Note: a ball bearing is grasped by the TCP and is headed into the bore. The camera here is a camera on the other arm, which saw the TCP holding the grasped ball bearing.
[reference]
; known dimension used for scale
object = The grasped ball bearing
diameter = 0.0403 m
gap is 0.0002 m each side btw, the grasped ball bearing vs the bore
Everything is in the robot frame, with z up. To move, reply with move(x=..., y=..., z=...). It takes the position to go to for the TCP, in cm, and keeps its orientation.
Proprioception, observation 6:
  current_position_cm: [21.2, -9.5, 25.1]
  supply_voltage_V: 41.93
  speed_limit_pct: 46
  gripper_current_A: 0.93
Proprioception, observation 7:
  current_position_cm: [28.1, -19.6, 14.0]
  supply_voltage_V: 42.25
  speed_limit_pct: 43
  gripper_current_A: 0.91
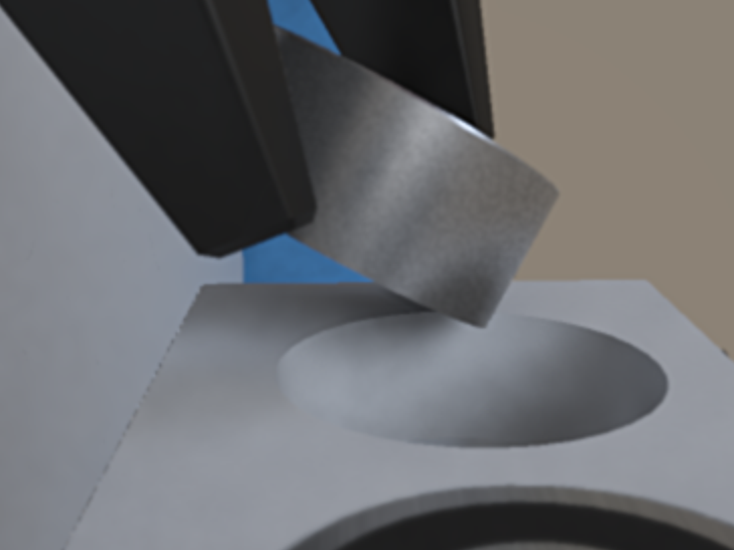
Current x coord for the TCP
28.1 cm
